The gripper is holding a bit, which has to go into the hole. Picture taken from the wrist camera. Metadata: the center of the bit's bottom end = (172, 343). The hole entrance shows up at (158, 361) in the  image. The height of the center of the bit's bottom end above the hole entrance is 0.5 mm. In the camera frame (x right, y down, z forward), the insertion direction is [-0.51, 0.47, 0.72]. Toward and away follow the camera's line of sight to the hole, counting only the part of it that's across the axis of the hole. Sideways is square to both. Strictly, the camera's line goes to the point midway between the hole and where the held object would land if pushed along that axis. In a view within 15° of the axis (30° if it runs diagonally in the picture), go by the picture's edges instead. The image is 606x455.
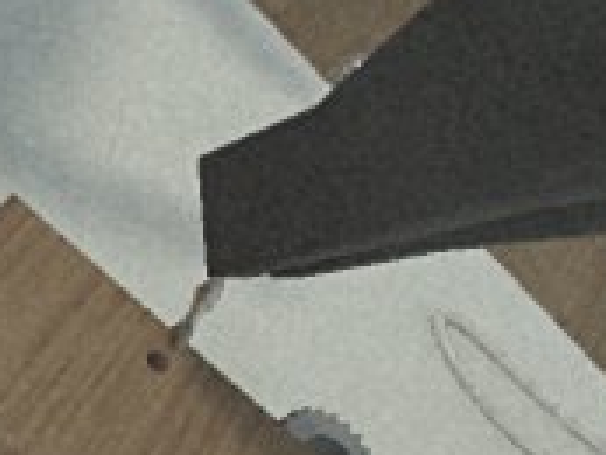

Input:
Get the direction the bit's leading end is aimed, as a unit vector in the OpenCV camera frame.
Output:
[-0.41, 0.60, 0.69]
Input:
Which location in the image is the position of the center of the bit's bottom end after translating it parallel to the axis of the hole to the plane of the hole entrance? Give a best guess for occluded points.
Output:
(170, 345)
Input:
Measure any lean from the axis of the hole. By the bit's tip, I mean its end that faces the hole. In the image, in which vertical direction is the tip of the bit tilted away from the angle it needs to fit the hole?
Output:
Down
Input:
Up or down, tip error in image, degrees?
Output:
Down 9.5°
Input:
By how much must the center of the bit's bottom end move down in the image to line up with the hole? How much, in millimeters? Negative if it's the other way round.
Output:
1
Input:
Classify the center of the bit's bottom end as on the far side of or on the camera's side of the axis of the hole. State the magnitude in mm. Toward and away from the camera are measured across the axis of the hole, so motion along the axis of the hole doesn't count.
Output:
5 mm to the far side
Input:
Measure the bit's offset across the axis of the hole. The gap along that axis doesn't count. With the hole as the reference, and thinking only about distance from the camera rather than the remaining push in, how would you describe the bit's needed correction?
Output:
Closer to the camera
